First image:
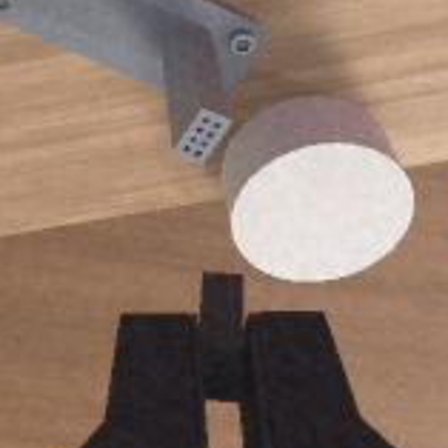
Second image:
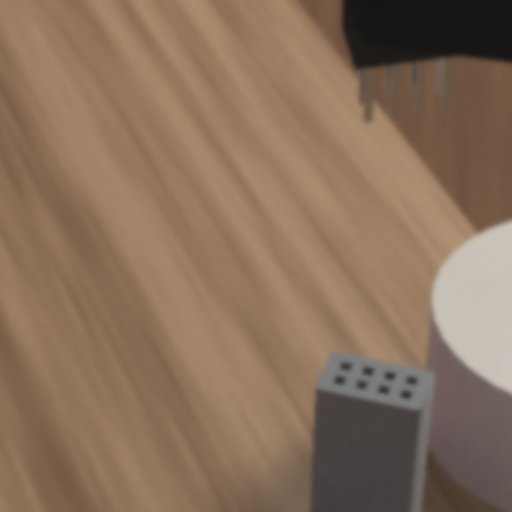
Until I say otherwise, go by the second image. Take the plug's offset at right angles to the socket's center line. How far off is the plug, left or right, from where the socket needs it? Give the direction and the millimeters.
0.8 mm right
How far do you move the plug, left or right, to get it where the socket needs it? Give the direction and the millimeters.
0.8 mm left
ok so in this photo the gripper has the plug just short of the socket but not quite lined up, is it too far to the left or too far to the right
too far to the right
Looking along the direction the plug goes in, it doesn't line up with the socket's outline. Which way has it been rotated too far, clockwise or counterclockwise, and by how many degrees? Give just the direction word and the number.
counterclockwise 27
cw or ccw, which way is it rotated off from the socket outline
ccw
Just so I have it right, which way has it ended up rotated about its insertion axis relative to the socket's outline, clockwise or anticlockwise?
Anticlockwise
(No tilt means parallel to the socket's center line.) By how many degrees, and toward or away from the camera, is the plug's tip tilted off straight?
8 degrees, away from the camera.
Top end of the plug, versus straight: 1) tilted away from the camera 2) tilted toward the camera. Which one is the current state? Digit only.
2
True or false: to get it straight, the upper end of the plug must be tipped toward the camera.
False
